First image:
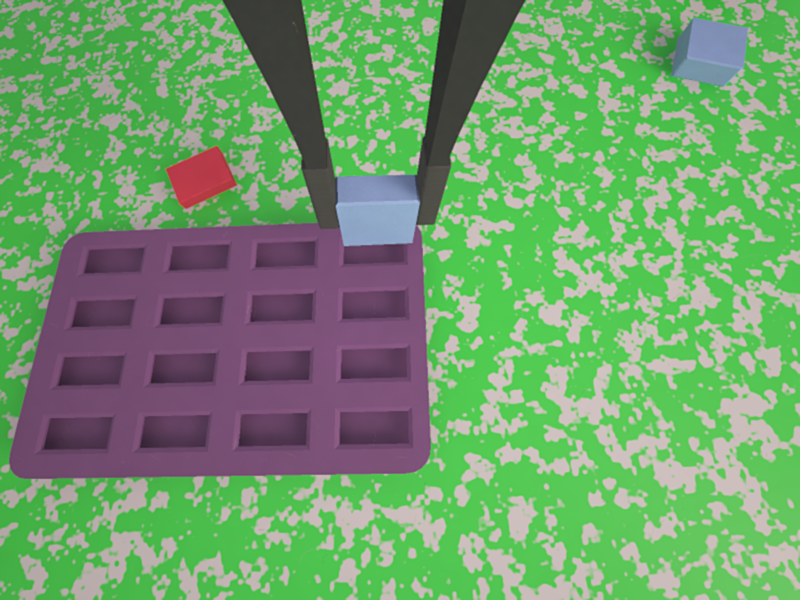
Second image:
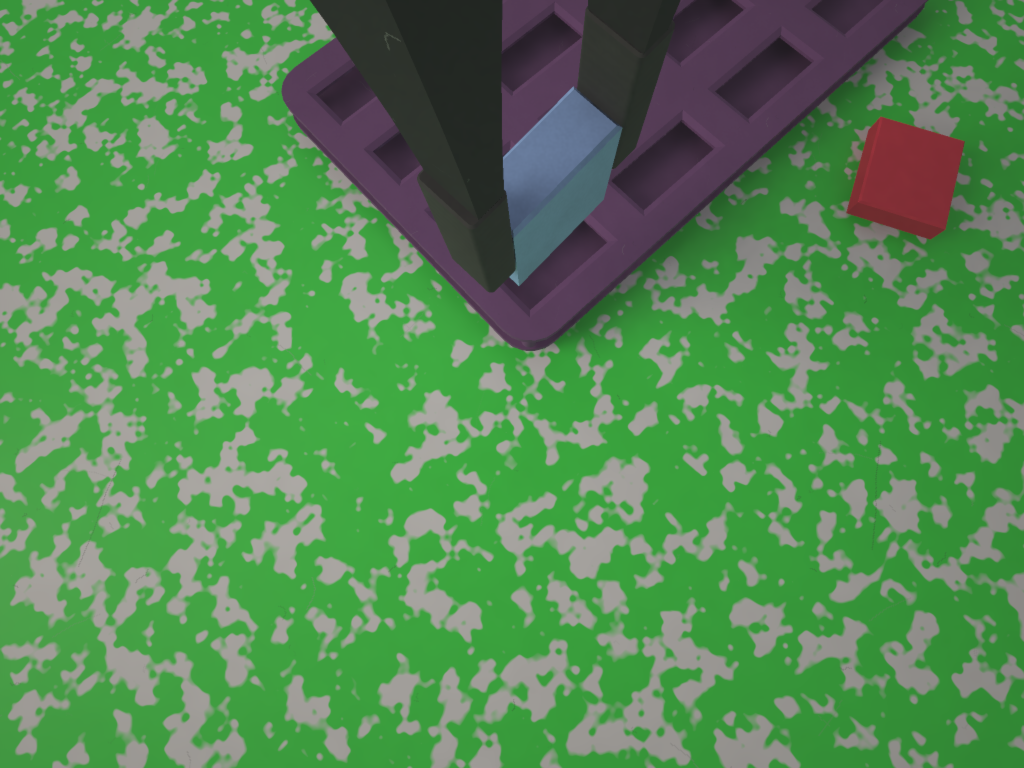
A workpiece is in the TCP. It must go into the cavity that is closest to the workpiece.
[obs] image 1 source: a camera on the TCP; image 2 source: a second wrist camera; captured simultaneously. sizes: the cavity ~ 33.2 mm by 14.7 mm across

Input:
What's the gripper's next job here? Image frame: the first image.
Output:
Swing the workpiece's upper end 6° left and 2° towards the camera, pivoting on its leading end. Roll it 3° clockwise, as seen from its upper end. Move the workpiece 4 mm left and 2 mm away from the camera. Then guide it straight in.

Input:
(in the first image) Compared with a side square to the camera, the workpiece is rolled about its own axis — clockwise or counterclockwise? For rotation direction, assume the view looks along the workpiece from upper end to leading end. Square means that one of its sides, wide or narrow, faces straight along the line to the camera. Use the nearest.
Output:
Counterclockwise
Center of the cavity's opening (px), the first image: (373, 249)
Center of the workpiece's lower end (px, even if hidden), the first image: (377, 232)
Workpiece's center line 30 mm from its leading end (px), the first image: (377, 194)
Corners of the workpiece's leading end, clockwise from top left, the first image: (345, 223), (407, 220), (409, 242), (346, 245)
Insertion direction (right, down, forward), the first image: [0.04, 0.26, 0.96]
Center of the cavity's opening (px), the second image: (553, 257)
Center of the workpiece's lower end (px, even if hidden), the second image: (542, 227)
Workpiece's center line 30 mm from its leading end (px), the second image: (543, 168)
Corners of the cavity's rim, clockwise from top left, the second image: (497, 275), (575, 208), (608, 239), (530, 308)
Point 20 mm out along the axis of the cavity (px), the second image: (557, 223)
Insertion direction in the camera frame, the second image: [0.02, 0.23, 0.97]
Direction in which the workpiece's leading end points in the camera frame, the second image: [0.05, 0.12, 0.99]
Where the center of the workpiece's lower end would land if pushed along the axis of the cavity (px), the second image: (539, 265)
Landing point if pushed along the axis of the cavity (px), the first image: (381, 251)
